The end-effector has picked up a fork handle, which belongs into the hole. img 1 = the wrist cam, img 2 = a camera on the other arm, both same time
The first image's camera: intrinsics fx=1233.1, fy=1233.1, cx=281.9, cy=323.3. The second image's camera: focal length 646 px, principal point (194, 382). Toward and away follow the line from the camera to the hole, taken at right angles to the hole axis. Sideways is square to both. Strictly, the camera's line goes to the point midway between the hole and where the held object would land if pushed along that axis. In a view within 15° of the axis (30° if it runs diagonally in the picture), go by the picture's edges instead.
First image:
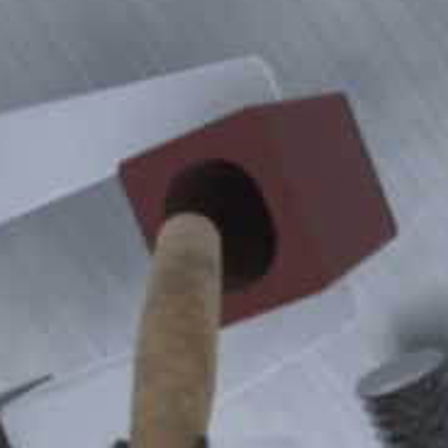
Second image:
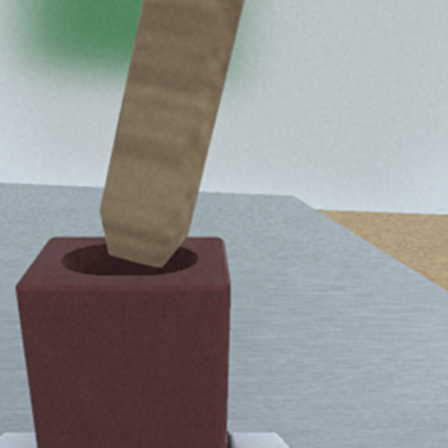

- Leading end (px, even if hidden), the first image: (191, 246)
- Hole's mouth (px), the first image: (219, 226)
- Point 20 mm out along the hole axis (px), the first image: (150, 255)
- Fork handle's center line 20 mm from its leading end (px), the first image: (183, 306)
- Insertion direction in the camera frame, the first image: [0.29, -0.22, 0.93]
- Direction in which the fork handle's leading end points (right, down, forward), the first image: [-0.03, -0.35, 0.94]
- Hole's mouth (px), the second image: (130, 258)
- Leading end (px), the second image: (135, 260)
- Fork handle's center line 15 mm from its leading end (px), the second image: (168, 114)
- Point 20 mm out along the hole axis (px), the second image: (120, 59)
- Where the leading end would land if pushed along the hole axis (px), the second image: (135, 268)
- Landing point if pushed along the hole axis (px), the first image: (194, 245)
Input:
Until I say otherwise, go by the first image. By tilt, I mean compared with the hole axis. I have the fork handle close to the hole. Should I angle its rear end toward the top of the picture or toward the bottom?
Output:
Top
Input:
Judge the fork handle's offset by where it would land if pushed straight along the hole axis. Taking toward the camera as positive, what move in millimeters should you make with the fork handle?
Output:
3.8 mm
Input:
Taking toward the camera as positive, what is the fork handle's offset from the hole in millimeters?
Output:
-3.8 mm
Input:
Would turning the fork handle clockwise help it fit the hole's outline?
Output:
No.
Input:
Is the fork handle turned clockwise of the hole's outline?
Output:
Yes.
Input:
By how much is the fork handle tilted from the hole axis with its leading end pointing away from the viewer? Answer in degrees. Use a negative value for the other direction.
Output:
14
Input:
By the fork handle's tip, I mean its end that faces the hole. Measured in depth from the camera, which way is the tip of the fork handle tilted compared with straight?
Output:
Away from the camera
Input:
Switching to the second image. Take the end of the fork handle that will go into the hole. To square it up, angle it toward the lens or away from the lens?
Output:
Away from the lens
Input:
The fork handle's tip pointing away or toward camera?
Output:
toward
